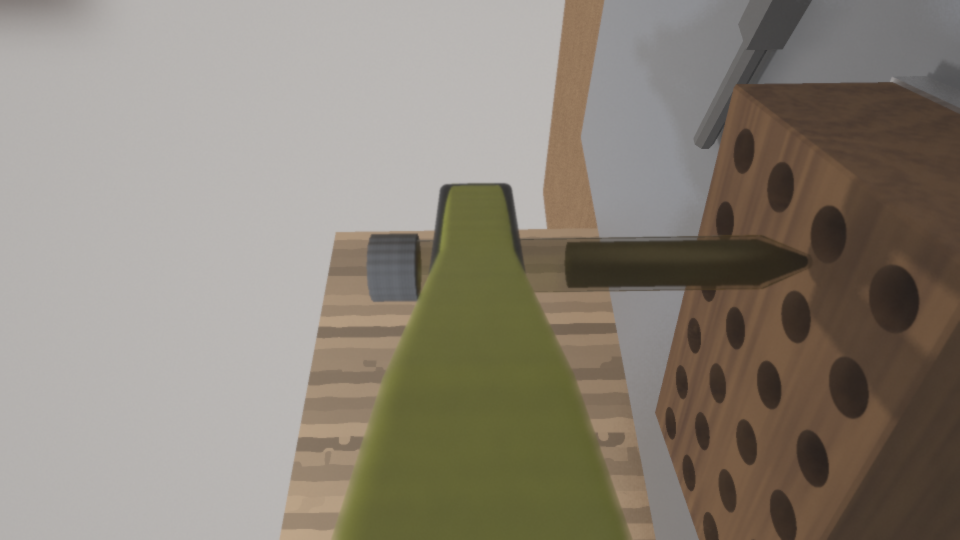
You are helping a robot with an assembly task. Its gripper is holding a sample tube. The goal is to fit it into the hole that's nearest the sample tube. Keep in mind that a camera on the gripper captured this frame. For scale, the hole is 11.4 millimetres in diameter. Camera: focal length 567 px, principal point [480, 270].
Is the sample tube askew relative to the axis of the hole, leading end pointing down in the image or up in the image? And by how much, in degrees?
0.0°
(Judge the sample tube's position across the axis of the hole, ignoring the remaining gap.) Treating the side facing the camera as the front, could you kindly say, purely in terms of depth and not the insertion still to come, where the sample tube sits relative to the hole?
Behind it
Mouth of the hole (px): [827, 234]
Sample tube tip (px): [808, 261]
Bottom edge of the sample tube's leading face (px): [808, 268]
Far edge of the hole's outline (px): [810, 235]
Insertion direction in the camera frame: [1.00, -0.01, 0.01]
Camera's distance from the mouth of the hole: 13.0 cm
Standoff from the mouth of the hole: 2.0 mm
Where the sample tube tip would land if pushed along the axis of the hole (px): [818, 261]
